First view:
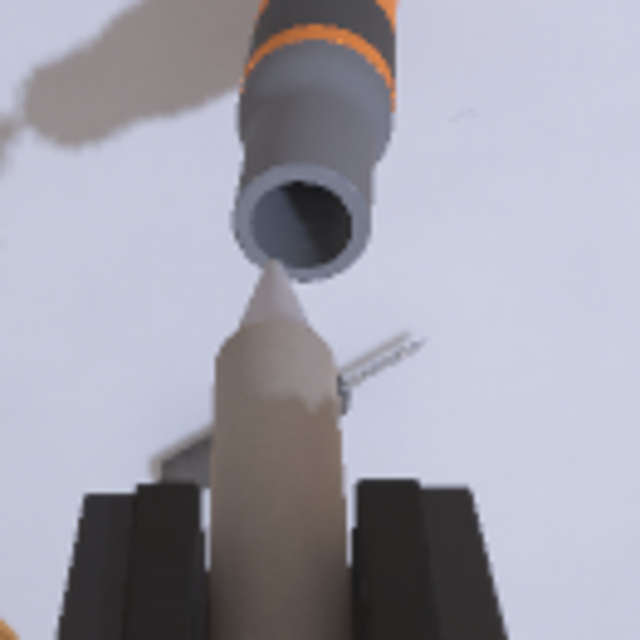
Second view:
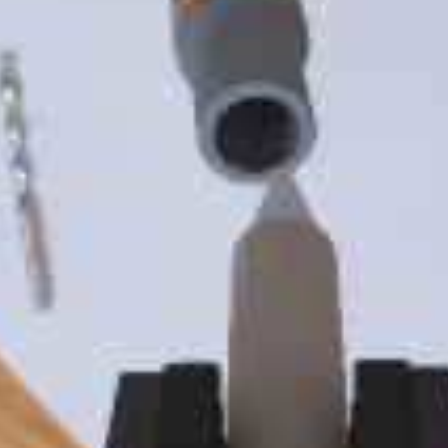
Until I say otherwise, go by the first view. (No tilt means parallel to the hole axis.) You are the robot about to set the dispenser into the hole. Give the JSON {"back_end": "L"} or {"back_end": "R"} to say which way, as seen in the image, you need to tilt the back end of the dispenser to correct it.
{"back_end": "L"}

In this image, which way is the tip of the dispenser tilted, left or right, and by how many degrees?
Left, 5 degrees

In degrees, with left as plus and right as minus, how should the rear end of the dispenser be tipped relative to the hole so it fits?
+5°

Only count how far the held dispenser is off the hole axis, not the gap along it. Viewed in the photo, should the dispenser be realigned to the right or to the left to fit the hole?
Right

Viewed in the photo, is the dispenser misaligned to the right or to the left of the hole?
Left
